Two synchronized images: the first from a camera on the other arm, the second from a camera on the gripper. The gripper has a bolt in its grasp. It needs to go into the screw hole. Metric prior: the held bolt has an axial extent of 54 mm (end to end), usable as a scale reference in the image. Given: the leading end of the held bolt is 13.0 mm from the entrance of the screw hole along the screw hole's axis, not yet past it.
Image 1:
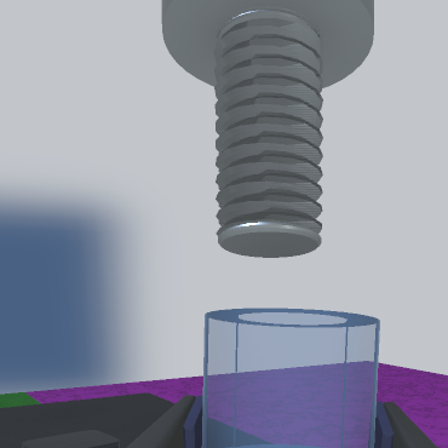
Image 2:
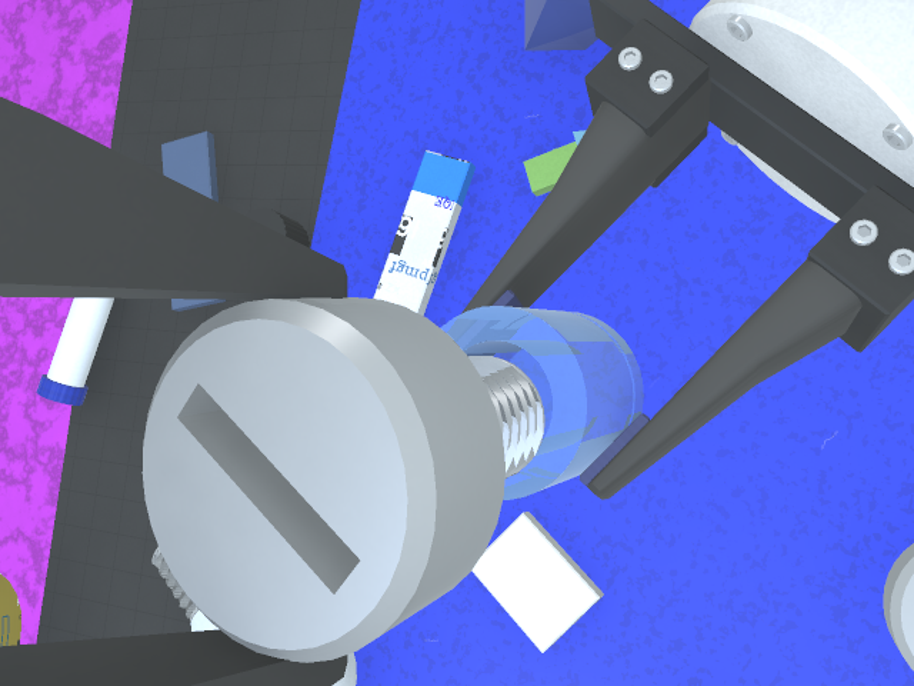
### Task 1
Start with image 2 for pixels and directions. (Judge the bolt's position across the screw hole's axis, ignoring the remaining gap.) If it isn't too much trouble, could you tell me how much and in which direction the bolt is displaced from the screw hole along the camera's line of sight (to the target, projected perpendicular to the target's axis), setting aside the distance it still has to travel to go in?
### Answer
5 mm toward the camera
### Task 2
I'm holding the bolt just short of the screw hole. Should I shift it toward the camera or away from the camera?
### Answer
I should shift it away from the camera.
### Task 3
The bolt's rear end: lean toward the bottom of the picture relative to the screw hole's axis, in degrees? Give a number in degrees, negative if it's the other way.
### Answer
3
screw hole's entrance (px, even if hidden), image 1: (292,319)
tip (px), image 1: (269,245)
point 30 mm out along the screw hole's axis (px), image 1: (298,156)
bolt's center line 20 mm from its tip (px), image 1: (269,135)
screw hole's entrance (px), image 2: (494,402)
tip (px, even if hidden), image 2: (488,417)
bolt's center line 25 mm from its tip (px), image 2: (408,441)
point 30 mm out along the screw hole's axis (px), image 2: (405,415)
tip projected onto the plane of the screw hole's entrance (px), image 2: (521,411)
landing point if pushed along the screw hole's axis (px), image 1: (267,317)
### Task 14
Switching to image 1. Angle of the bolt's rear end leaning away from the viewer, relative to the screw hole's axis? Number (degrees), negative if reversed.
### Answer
2
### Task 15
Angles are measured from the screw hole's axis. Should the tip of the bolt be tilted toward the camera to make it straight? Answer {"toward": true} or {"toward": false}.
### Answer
{"toward": false}
